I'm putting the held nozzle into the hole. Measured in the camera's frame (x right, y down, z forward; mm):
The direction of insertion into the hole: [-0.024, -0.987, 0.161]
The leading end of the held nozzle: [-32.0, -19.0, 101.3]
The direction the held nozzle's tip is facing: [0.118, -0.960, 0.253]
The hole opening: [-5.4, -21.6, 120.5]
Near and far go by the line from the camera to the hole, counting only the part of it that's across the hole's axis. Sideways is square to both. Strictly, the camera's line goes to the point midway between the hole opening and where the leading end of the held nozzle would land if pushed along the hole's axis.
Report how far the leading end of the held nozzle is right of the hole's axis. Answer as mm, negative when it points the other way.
-29
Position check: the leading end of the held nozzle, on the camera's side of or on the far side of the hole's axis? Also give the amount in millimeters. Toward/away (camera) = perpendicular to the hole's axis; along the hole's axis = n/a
14 mm to the camera's side
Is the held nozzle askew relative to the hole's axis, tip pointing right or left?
right
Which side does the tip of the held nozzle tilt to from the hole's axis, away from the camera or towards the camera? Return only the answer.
away
